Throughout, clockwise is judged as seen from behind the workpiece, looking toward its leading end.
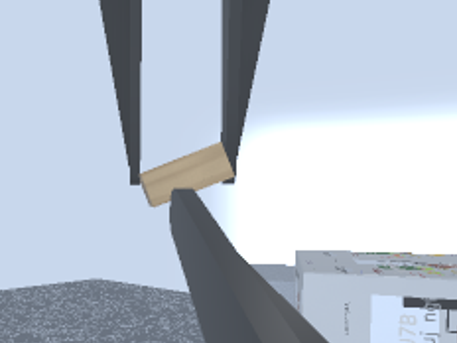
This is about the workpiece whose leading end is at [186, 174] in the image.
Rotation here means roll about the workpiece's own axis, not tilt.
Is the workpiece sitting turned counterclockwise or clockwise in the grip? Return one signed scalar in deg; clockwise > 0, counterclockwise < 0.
+21.7
